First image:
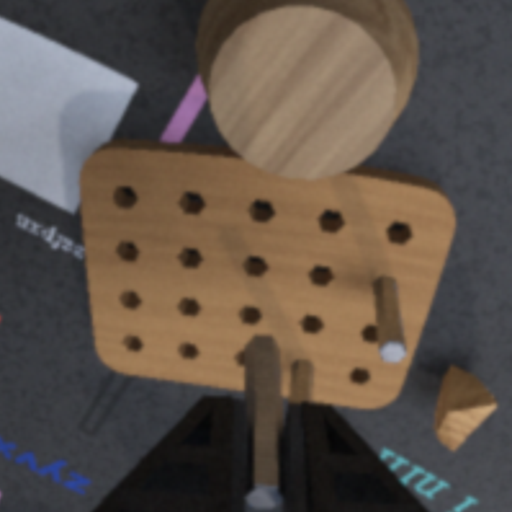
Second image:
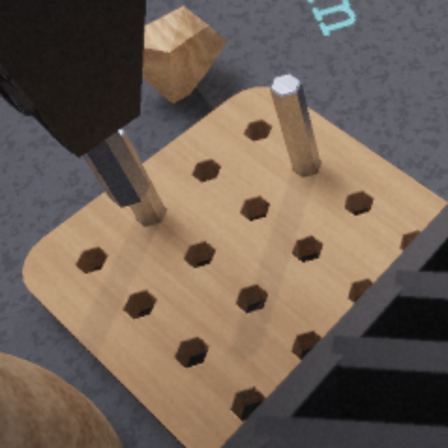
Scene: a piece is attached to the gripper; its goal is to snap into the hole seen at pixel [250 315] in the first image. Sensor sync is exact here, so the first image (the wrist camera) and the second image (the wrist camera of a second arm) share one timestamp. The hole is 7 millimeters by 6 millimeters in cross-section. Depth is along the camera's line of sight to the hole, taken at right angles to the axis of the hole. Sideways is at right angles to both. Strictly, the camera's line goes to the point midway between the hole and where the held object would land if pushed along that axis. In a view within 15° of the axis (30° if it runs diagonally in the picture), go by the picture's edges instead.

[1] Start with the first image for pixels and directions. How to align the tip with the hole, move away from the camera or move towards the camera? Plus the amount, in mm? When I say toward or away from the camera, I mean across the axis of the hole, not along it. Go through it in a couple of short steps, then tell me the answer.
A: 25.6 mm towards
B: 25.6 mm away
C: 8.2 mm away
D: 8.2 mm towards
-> The first image: tip at (262, 345), hole at (250, 315)
The second image: tip at (131, 194), hole at (307, 248)
Let g be the gap along the axis, d the offset away from the first image's camera, and s the offset to the right in the first image
s ≈ 3.9 mm
In the first image it looks 5.0 mm out along the axis: 0.61 g + 0.79 d - 0.02 s = 5.0
In the second image it looks -24.6 mm across the axis (right is positive): 0.89 d - 0.46 s = -24.6
Solving: g = 41.5 mm, d = -25.6 mm
So: B
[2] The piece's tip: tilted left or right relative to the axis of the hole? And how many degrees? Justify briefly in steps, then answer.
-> Tip at (262, 345)
30 mm back along its center line: (264, 474)
If it were straight, that would be at (242, 470)
The difference has a component of 21.8 px right
At about 6.5 px/mm, that's 21.8 / 6.5 = 3.4 mm
Its tail end leans asin(3.4 / 30) = 7° that way, so its tip points left
So: 7° left
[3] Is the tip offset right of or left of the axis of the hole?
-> right
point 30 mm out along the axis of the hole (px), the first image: (235, 392)
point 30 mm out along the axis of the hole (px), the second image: (280, 161)
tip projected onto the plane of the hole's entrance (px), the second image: (200, 316)
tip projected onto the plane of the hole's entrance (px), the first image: (278, 237)
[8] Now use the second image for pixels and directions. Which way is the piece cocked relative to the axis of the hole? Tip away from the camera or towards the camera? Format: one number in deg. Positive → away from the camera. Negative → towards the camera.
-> -6
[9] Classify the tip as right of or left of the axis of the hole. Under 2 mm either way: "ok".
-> left
